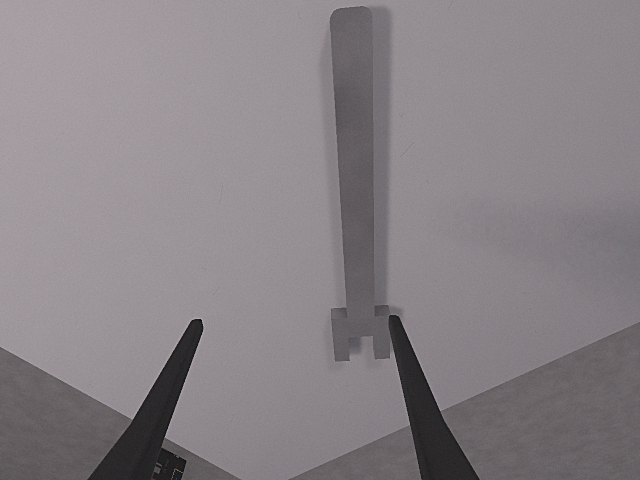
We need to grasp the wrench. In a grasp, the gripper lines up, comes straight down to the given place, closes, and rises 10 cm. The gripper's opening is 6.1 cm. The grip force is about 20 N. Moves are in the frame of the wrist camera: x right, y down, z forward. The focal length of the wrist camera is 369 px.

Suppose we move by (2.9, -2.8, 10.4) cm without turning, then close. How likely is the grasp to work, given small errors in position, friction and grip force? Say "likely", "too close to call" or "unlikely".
unlikely

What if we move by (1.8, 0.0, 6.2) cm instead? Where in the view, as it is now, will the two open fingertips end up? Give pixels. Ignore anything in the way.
(279, 295) and (402, 293)

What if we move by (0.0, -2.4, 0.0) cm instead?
(202, 251) and (388, 247)
